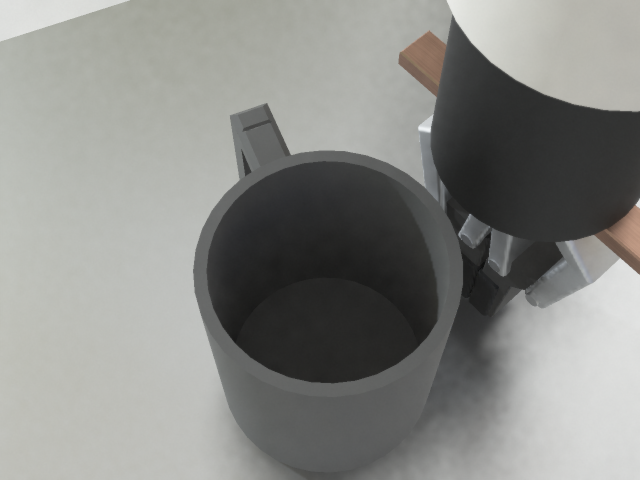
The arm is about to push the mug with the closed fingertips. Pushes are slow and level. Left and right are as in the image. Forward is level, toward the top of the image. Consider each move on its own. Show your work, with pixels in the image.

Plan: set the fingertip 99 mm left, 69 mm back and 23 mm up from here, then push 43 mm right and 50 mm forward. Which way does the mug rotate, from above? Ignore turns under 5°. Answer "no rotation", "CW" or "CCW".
Center of mass: [319, 312]
Path: [175, 471] to [323, 311]
The line of the push goes through the center of mass.
That leaves almost no lever to turn it.
Answer: no rotation

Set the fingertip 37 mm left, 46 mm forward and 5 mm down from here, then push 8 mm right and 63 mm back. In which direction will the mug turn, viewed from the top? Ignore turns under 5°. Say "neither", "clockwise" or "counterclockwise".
Center of mass: [319, 312]
Path: [374, 173] to [403, 335]
Looking along the push, its line passes 29 mm left of the center of mass.
Pushing on the left turns it clockwise.
Answer: clockwise
